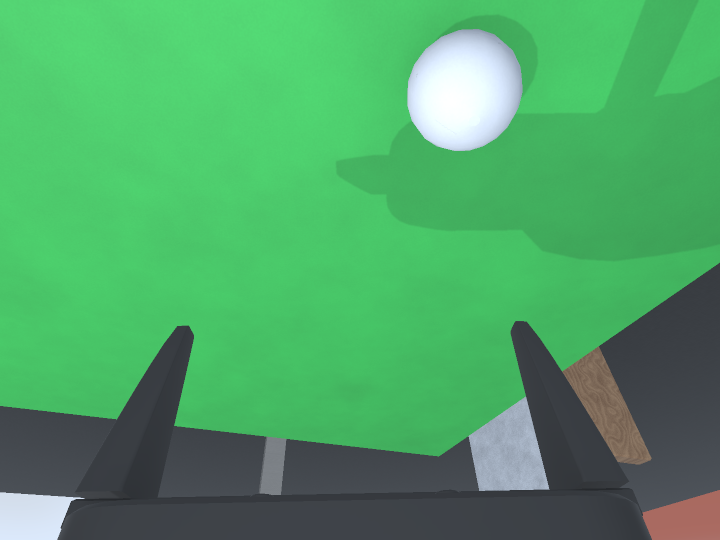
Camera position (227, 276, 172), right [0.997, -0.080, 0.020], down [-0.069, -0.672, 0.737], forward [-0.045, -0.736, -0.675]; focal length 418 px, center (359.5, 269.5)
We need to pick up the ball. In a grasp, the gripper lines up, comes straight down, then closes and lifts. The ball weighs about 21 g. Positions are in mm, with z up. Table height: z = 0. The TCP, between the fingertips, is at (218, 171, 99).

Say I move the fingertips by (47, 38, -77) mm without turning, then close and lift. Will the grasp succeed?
Yes.

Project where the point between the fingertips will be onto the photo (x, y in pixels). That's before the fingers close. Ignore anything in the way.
(473, 80)

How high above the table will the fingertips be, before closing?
22 mm

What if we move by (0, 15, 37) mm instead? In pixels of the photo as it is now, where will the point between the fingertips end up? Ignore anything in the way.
(348, 428)

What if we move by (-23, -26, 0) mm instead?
(295, 374)

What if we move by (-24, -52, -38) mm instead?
(311, 327)
